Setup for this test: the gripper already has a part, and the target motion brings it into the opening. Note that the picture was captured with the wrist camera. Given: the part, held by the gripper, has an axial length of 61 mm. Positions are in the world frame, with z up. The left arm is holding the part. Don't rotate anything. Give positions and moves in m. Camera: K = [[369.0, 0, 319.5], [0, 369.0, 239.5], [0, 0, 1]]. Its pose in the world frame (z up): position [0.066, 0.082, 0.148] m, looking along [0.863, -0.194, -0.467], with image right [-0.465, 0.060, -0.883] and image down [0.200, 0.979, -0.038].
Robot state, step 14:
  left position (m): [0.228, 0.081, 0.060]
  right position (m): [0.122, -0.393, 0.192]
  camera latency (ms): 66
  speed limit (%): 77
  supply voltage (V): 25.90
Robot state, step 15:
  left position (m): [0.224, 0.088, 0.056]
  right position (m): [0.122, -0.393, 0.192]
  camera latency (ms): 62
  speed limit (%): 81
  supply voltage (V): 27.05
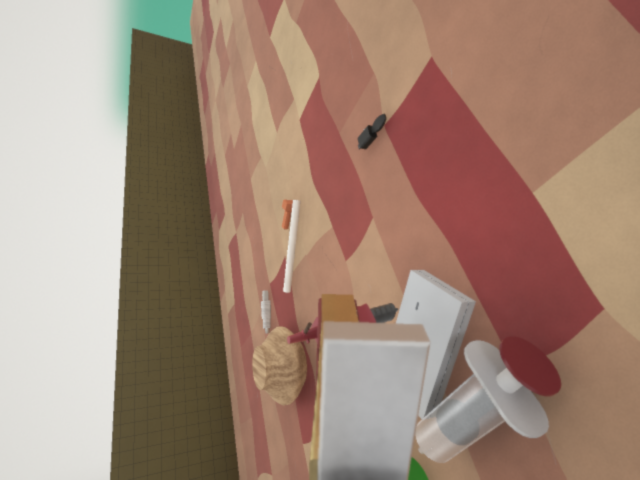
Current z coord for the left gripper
0.056 m
